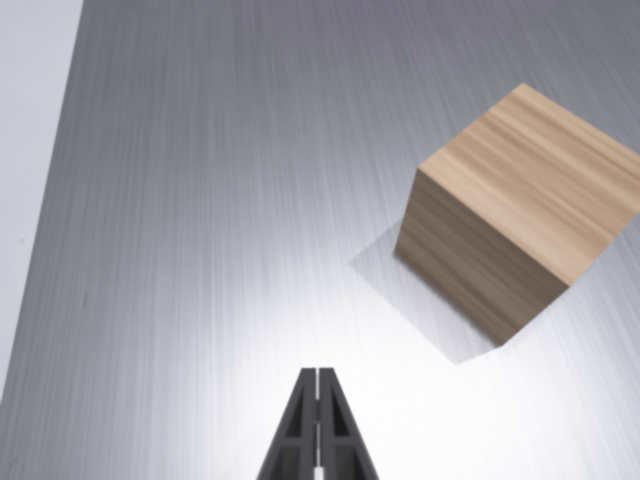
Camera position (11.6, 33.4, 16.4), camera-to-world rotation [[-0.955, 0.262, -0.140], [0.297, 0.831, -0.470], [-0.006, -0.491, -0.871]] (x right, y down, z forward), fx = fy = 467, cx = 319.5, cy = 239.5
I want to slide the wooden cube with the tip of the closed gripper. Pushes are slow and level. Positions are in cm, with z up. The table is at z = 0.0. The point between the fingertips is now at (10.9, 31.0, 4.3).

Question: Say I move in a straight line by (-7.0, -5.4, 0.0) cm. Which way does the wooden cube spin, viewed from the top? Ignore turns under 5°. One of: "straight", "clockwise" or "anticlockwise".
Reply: clockwise

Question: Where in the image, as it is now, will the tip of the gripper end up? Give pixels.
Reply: (473, 159)

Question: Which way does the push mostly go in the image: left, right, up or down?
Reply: up

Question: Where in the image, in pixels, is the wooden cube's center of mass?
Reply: (512, 218)

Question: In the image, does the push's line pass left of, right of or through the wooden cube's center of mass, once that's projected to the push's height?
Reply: Left of it

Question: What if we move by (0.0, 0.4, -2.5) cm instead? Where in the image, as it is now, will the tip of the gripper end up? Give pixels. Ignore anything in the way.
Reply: (322, 419)

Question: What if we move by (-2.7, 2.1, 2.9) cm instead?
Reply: (489, 421)

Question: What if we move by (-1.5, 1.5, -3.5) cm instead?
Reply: (380, 444)

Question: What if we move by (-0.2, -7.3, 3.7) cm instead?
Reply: (242, 75)

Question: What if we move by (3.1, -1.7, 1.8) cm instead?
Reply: (163, 339)
